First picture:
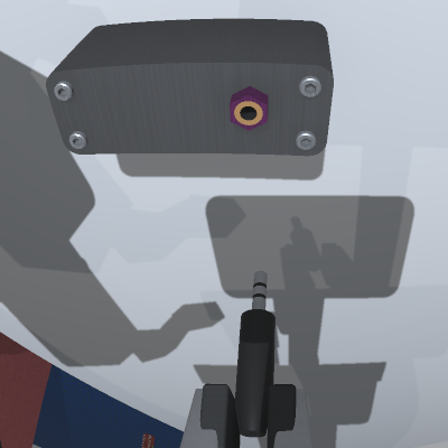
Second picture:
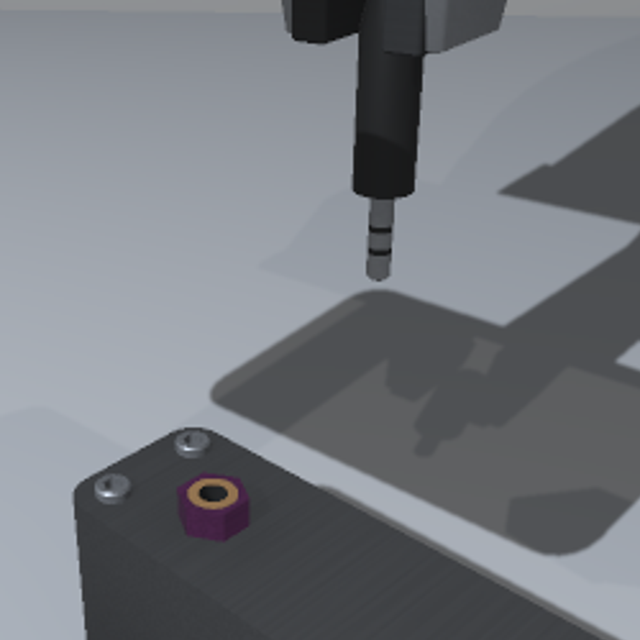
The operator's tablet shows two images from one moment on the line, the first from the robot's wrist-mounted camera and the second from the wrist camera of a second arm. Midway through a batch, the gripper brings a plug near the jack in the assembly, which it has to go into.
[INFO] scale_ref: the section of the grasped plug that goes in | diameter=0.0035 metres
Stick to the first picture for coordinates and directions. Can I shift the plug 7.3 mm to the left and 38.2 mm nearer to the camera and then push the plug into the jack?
Yes. It's already straight, so go ahead.
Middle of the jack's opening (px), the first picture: (248, 113)
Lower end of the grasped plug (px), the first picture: (260, 273)
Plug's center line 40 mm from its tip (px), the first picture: (253, 417)
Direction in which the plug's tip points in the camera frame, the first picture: [-0.02, -0.77, 0.64]
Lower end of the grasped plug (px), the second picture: (377, 277)
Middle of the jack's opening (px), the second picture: (213, 493)
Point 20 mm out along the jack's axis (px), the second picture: (210, 363)
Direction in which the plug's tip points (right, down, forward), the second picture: [0.06, 0.89, 0.45]
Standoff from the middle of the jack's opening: 17.3 mm
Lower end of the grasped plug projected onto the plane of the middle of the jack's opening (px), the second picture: (371, 378)
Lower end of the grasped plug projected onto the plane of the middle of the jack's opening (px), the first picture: (264, 226)
